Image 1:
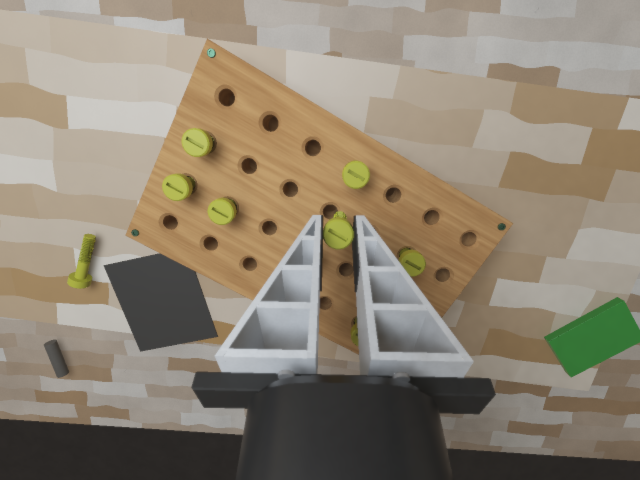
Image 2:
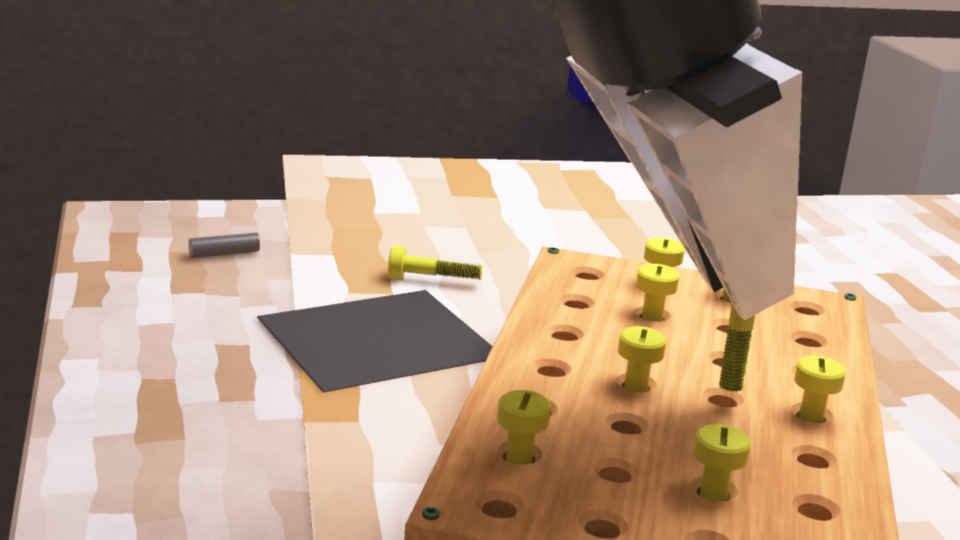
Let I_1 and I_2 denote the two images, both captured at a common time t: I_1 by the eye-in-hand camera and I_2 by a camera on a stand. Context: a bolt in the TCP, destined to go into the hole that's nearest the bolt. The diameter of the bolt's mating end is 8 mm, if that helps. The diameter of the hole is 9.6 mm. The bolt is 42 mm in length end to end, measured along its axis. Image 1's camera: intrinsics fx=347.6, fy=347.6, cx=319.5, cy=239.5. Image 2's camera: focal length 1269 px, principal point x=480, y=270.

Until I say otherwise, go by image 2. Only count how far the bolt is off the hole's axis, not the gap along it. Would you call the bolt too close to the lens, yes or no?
Yes

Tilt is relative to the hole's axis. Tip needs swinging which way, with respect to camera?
Away from the camera.

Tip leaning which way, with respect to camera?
Toward the camera.

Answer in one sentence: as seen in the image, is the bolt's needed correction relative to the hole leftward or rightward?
Its needed correction is leftward.

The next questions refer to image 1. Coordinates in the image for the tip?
x=340, y=217

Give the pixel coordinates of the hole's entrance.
x=330, y=212

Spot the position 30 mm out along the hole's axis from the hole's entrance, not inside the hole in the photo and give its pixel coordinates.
x=330, y=224

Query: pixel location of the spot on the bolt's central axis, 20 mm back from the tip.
x=339, y=225

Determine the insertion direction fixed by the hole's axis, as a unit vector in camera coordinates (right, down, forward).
[0.02, -0.29, 0.96]

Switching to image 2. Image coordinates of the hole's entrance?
x=723, y=397

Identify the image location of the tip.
x=730, y=387

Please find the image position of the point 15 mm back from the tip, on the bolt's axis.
x=737, y=343

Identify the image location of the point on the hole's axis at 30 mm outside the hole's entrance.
x=738, y=313

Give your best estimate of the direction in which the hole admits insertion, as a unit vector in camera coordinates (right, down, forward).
[-0.08, 0.92, 0.39]

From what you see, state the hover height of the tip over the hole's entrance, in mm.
6.9

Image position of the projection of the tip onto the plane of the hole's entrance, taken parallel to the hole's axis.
x=727, y=406

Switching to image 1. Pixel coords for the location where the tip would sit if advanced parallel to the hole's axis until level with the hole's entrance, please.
x=339, y=215

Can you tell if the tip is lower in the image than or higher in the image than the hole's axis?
lower

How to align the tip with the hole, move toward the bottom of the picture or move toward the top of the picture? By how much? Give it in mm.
1.5 mm up

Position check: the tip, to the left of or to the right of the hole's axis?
right

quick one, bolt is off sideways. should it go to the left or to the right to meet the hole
to the left
